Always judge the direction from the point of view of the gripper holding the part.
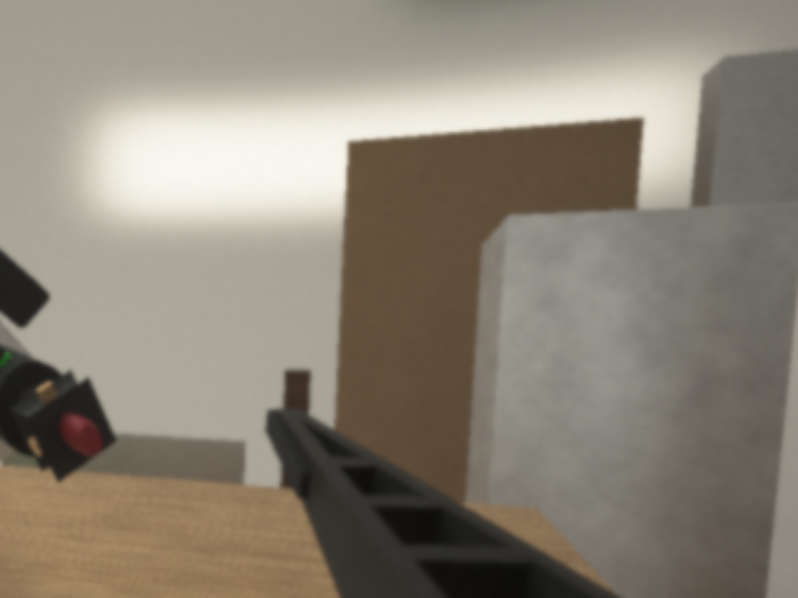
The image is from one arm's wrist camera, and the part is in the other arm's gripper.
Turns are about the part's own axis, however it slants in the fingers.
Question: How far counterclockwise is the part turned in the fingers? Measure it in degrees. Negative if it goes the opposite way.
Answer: 16
